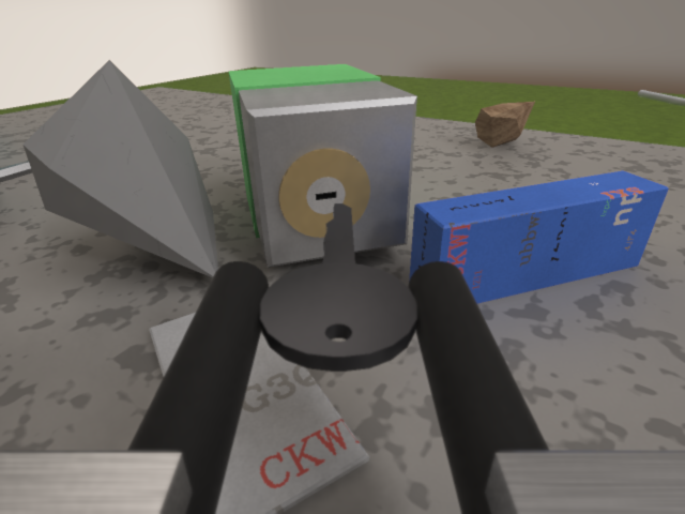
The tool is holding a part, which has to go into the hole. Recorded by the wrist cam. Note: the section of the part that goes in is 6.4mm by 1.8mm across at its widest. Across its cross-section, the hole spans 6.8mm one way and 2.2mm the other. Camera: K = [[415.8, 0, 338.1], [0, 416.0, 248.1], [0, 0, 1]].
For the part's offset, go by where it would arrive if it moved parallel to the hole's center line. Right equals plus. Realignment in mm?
2.4 mm

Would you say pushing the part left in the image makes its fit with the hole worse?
Yes

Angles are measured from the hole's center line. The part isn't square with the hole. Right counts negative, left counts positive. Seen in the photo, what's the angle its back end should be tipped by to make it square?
-16°

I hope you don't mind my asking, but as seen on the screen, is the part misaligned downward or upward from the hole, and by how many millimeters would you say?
Upward, 6.6 mm

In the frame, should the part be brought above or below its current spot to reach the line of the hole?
Below
